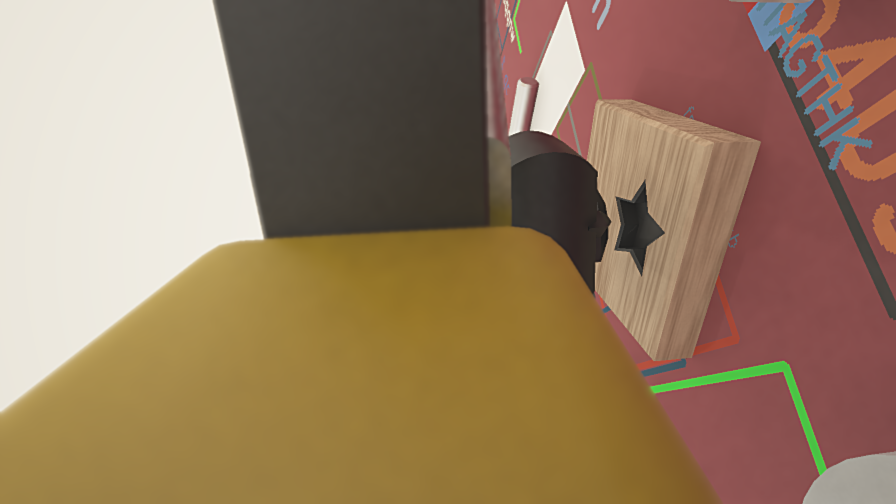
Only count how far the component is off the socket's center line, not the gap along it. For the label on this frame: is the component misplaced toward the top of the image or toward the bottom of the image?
Top
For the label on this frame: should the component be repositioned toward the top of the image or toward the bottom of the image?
Bottom
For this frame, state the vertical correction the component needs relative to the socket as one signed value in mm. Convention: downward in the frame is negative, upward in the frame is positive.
-3 mm
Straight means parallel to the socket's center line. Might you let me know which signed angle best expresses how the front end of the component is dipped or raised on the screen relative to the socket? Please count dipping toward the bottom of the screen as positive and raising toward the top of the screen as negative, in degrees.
-5.1°
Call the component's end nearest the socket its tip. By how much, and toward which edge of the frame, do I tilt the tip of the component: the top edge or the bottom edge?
5.1° toward the bottom edge
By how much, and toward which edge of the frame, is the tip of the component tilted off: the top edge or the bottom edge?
5.1° toward the top edge
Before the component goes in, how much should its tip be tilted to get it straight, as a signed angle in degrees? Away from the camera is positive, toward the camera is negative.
+7.3°
